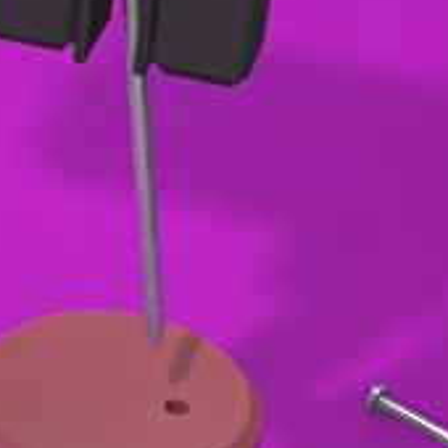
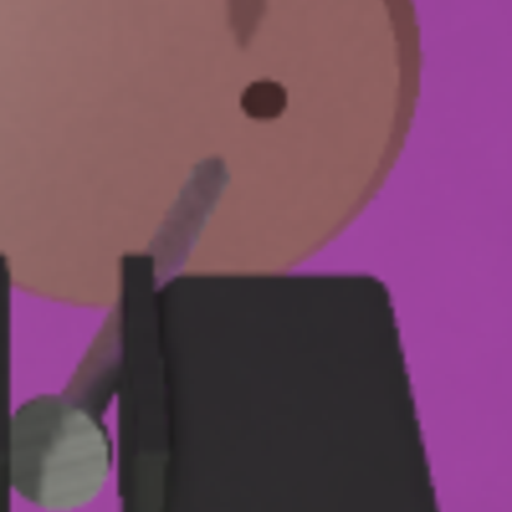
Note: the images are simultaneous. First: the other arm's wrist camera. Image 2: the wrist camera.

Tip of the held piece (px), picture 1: (156, 352)
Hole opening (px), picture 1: (176, 407)
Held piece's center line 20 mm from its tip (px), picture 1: (144, 182)
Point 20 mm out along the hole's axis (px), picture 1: (197, 263)
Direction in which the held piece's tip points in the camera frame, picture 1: [0.07, 0.97, 0.22]
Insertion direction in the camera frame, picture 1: [-0.10, 0.85, 0.52]
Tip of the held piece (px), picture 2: (220, 159)
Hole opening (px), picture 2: (264, 100)
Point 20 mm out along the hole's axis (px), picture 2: (294, 293)
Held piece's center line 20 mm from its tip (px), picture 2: (158, 269)
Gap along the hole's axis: 0.007 m
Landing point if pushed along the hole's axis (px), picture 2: (212, 97)
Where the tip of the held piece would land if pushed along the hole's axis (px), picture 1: (150, 400)

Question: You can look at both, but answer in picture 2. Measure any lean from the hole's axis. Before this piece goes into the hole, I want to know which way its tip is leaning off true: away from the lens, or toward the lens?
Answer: Away from the lens

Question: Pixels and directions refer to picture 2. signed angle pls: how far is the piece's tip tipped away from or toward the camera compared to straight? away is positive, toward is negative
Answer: +18°

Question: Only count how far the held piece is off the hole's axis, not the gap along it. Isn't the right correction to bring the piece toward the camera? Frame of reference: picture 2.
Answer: No

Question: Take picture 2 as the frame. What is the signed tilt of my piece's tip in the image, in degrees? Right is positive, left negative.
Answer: 11°

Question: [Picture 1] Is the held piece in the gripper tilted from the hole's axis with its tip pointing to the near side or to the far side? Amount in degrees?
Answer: 18 degrees to the near side

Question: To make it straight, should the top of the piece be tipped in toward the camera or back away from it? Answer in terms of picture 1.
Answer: It should be tipped 18 degrees in toward the camera.
